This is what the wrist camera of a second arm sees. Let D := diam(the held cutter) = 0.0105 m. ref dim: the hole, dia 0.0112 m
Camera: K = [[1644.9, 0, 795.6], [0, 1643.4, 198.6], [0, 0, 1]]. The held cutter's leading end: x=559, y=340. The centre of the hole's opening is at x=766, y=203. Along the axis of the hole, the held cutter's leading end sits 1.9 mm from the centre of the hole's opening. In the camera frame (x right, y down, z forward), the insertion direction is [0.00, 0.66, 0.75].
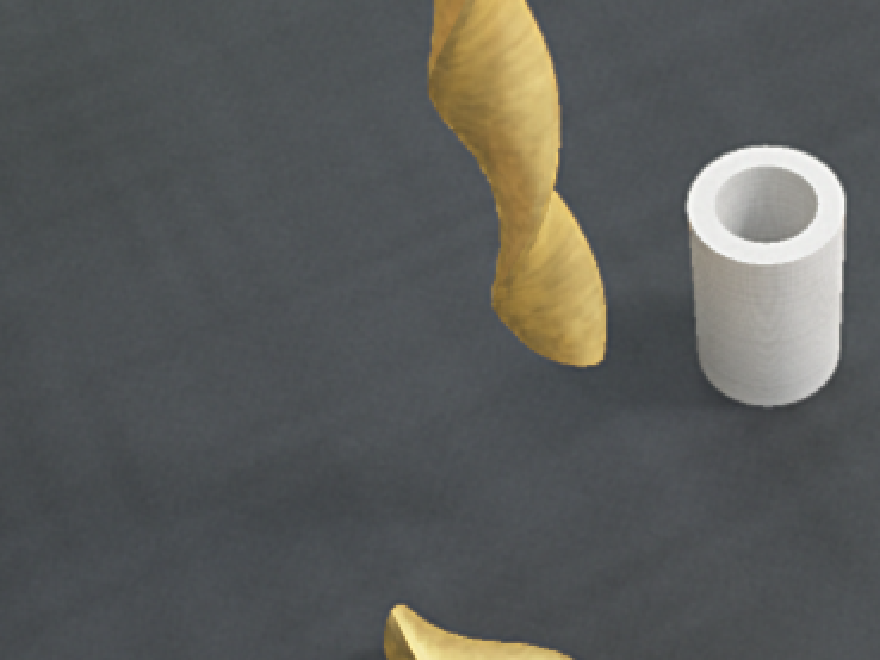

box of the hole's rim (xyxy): [714, 165, 818, 243]
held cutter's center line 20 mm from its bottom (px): x=521, y=195
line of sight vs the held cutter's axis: 42°
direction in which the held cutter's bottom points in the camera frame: [0.07, 0.71, 0.70]
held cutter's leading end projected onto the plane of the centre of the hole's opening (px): x=561, y=352
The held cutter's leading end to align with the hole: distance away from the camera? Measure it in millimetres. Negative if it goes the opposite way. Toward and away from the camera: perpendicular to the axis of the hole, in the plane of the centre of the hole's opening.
+17.2
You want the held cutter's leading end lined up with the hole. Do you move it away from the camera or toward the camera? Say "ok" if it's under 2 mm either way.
away
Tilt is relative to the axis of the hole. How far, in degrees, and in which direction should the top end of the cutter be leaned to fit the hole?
4° to the right
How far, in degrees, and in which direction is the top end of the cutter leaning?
4° to the left
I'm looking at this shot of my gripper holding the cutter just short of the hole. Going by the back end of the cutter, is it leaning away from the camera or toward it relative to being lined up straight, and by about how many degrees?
Away from the camera, 4°
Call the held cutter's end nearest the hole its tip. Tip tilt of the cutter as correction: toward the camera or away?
As correction, the tip should be tilted 4° away from the camera.
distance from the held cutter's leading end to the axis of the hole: 28.1 mm
